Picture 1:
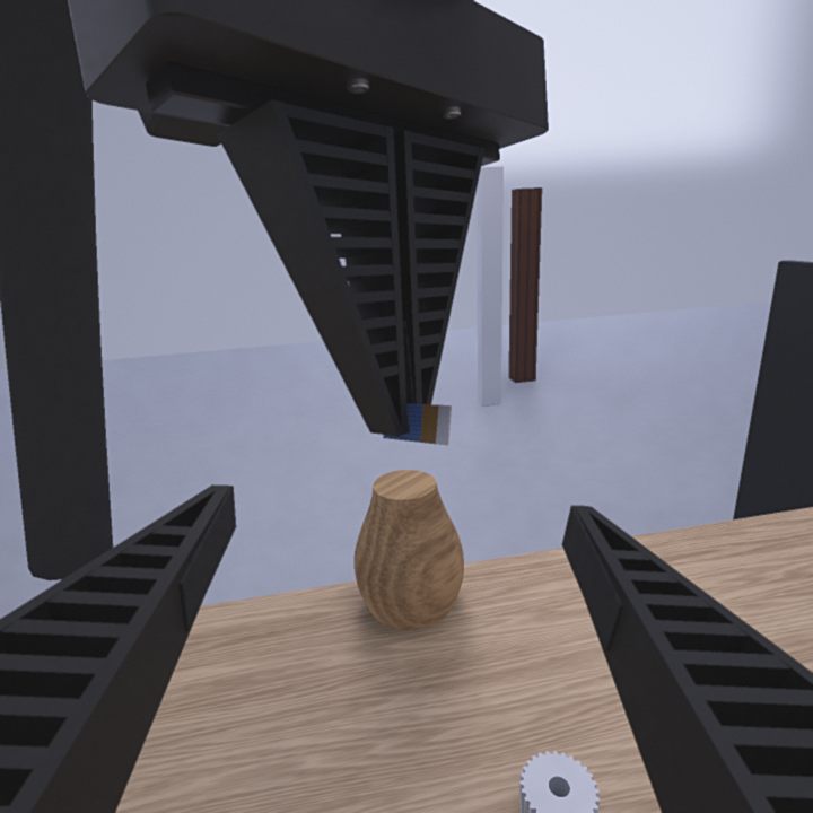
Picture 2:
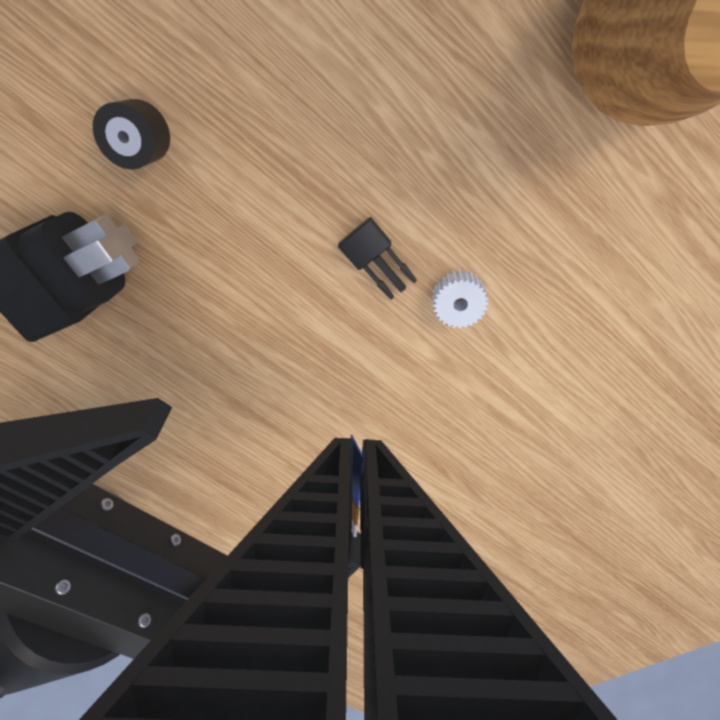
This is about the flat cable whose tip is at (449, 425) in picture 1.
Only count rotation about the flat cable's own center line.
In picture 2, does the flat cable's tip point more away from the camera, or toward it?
away
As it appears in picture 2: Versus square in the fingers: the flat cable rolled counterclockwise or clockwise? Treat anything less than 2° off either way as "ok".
counterclockwise
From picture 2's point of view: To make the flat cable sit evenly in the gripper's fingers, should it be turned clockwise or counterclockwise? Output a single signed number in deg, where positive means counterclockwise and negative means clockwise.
-17
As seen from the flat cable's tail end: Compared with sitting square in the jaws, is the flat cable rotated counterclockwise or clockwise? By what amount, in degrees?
17° counterclockwise
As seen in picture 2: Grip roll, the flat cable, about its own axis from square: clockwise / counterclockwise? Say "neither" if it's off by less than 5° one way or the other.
counterclockwise
